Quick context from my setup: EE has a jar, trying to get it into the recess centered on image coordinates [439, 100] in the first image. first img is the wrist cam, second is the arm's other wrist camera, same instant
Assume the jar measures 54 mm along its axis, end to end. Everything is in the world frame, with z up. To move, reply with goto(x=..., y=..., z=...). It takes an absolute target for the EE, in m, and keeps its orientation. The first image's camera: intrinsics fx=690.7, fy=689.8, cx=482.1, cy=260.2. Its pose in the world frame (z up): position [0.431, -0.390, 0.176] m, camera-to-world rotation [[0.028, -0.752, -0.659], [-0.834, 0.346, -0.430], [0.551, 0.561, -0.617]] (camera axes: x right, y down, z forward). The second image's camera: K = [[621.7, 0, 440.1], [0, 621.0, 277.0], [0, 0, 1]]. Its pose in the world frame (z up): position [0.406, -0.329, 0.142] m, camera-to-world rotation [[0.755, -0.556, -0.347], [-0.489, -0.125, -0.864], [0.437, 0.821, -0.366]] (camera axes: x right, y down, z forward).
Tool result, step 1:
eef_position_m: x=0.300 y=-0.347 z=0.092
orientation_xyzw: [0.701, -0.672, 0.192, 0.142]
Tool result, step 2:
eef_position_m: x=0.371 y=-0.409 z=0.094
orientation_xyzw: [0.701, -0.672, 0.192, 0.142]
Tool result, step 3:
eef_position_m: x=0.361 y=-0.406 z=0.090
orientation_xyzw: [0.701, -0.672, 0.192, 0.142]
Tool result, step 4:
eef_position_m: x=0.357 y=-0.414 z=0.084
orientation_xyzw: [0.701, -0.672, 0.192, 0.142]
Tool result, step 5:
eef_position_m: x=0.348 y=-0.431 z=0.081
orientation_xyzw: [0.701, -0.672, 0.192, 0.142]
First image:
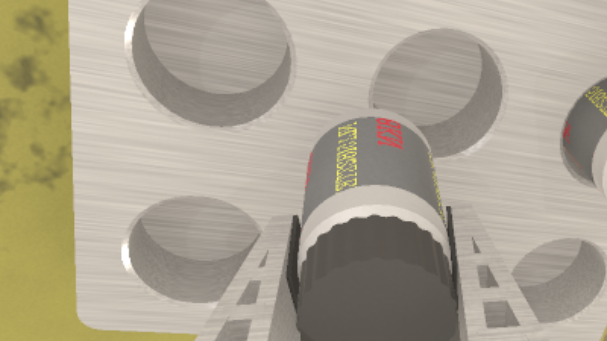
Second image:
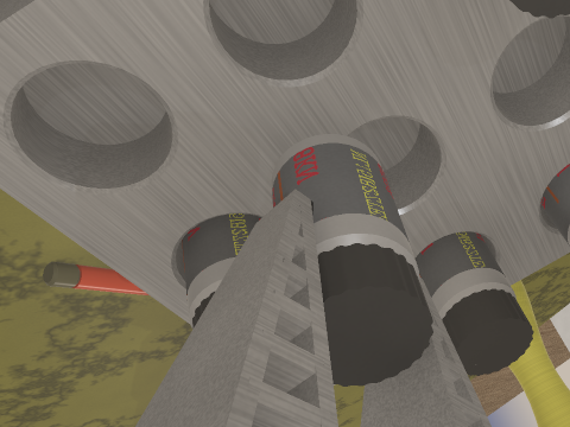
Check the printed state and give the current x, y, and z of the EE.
x=0.348 y=-0.431 z=0.081
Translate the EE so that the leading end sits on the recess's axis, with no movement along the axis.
goto(x=0.356, y=-0.448, z=0.086)
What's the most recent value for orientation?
[0.701, -0.672, 0.192, 0.142]
